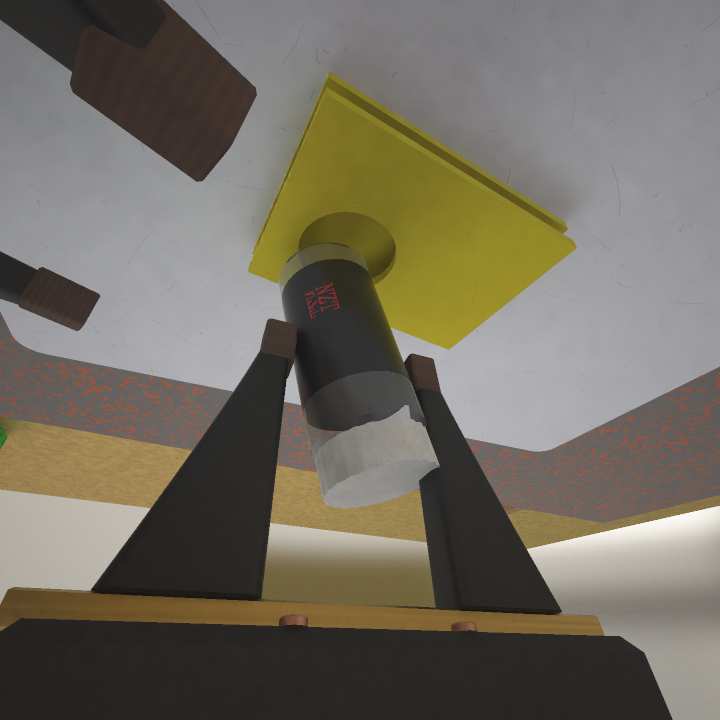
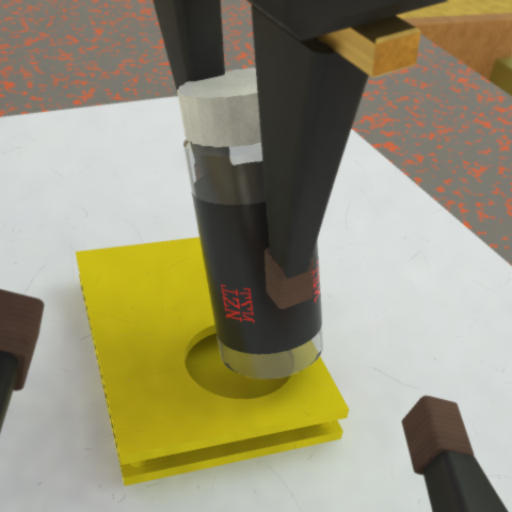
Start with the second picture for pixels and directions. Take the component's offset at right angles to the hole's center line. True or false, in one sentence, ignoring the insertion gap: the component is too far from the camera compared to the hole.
False, it is not too far from the camera.

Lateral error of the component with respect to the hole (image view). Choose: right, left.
Right

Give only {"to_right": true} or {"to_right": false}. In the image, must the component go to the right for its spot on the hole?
{"to_right": false}

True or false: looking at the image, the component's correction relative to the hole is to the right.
False

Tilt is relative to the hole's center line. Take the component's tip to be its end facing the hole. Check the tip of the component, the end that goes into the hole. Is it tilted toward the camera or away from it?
Toward the camera

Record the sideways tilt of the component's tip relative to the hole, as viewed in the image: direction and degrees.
Right, 11°
